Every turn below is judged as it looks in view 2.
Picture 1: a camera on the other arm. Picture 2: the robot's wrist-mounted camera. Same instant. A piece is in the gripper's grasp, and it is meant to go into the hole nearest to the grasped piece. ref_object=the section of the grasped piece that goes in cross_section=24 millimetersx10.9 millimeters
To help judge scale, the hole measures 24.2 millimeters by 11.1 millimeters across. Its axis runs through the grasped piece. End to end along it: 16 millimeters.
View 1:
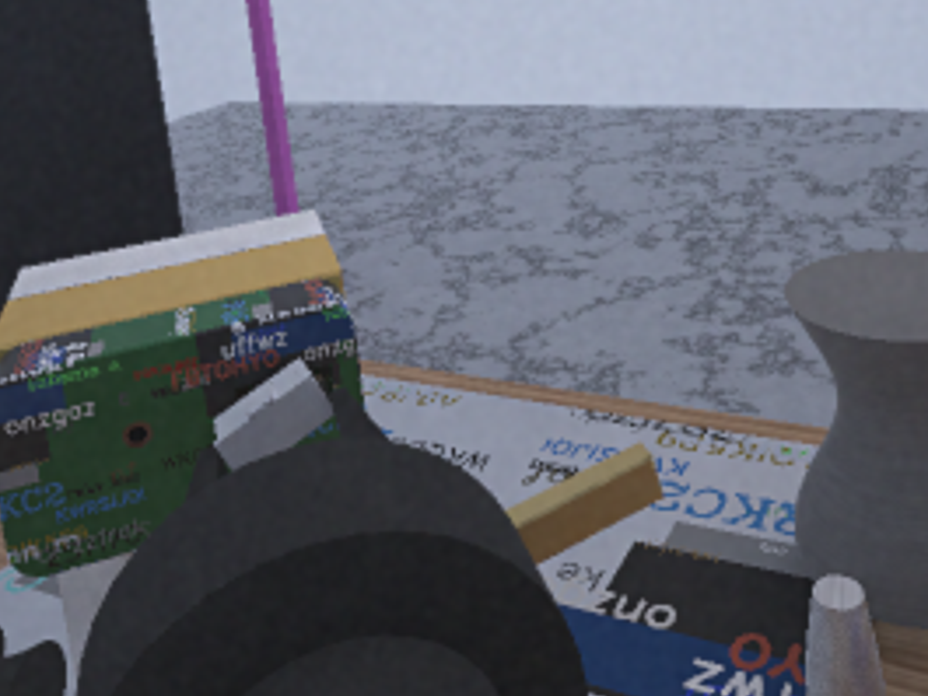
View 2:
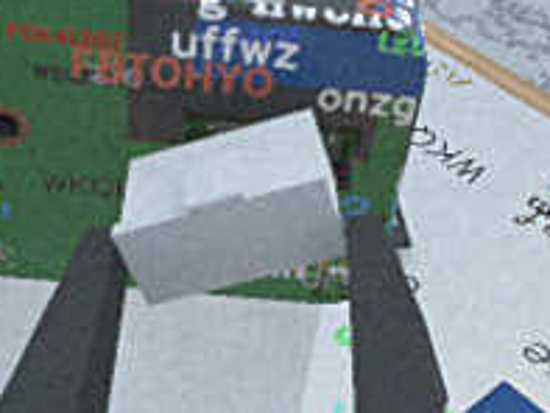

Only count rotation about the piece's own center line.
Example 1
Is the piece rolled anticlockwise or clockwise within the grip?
Anticlockwise
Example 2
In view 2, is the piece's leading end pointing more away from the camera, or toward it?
Away
